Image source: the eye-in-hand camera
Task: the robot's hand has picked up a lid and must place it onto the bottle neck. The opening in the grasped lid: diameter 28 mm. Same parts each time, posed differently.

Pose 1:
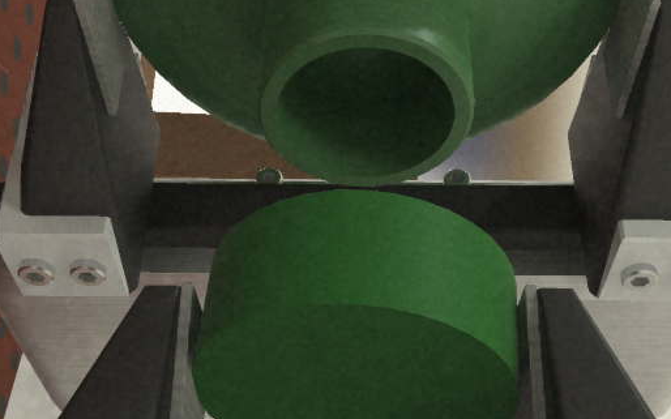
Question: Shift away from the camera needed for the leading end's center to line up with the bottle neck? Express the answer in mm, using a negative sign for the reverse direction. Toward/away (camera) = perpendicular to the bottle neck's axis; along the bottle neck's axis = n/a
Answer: -0.8

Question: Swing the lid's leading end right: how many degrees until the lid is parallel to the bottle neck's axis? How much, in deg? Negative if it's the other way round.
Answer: -3

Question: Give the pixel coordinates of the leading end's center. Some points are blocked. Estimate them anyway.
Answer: [362, 289]

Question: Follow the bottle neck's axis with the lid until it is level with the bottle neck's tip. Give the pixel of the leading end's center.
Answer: [363, 122]

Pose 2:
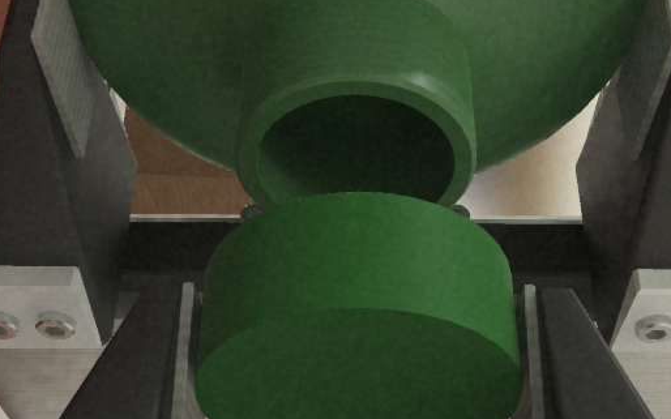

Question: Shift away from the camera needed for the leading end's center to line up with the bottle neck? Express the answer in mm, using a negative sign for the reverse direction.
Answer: -6.6

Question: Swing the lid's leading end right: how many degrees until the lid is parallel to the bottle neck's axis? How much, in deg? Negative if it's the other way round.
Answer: 0

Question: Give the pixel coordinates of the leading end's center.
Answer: [357, 289]

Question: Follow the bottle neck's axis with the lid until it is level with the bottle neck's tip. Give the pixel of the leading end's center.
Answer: [358, 207]

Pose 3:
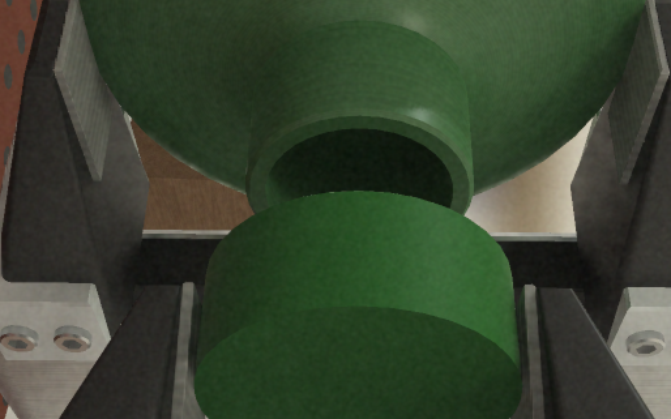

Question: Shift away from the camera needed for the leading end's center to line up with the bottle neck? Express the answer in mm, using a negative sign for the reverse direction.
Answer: 0.0

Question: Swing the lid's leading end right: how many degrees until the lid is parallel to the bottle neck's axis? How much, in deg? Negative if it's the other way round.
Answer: 0

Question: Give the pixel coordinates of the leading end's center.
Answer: [358, 289]

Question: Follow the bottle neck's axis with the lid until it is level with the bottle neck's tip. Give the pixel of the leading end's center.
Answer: [359, 195]

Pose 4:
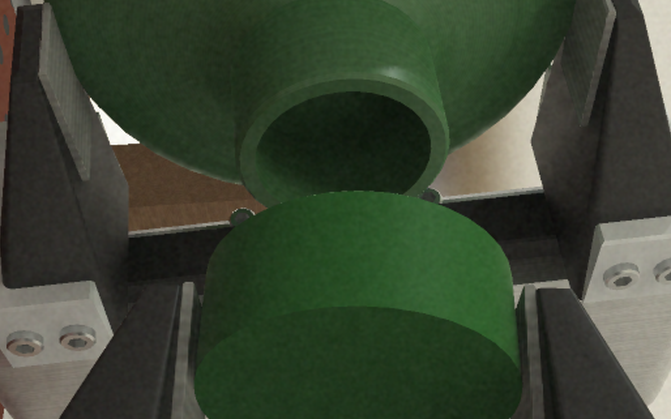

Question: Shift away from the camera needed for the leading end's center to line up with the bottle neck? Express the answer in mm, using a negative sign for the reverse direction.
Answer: 2.5

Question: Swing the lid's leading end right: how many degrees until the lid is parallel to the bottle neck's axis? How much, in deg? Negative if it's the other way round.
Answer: -7

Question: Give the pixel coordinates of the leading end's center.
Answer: [358, 289]

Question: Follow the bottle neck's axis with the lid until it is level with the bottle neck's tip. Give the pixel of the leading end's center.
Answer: [337, 144]

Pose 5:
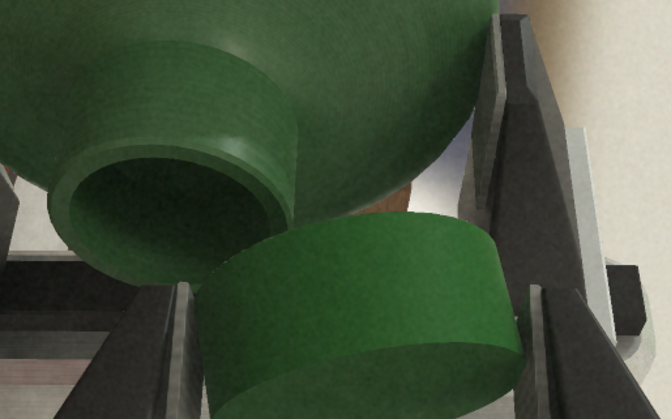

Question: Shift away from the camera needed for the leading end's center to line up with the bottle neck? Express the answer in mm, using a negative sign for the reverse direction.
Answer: -0.4

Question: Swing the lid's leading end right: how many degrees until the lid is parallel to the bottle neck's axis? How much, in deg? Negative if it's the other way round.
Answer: 13

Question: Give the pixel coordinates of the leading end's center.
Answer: [346, 285]

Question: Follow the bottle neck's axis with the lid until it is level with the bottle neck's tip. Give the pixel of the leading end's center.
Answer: [347, 243]

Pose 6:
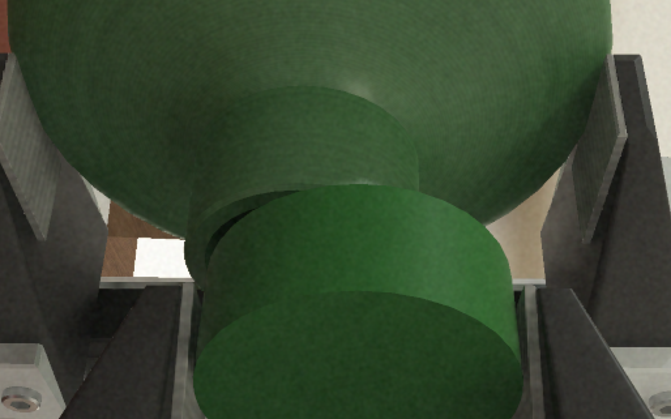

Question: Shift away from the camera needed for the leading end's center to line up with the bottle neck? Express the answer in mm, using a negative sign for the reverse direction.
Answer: 0.8

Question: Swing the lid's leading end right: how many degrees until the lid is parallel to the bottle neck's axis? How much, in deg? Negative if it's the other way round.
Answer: 0

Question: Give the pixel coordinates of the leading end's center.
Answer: [358, 291]

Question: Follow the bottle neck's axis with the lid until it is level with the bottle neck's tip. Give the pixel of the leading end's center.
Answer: [358, 263]

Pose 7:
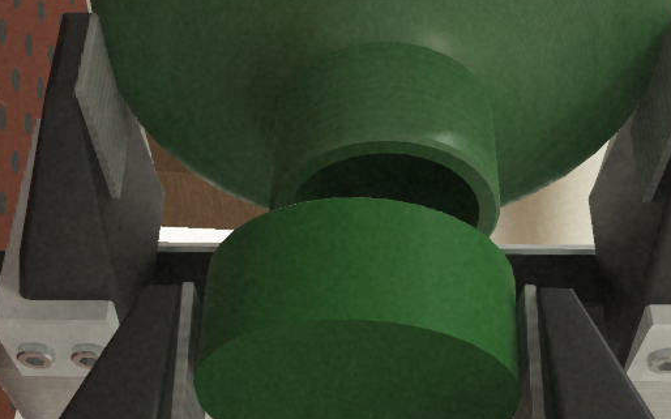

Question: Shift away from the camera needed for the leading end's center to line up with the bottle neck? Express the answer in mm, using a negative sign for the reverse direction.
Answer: 0.9

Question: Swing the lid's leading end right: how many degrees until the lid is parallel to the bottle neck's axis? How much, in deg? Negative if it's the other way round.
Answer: -2

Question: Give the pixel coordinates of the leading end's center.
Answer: [360, 287]

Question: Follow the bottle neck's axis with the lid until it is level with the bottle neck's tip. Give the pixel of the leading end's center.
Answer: [361, 213]

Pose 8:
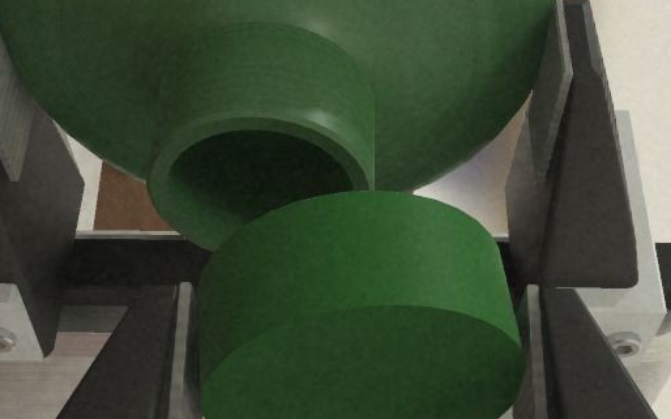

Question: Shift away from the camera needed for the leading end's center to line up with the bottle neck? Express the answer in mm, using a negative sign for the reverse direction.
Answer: 1.0

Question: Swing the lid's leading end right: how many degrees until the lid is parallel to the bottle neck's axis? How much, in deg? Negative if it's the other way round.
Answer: 7

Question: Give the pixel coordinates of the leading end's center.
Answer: [351, 289]

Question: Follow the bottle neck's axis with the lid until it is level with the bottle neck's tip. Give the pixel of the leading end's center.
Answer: [352, 195]
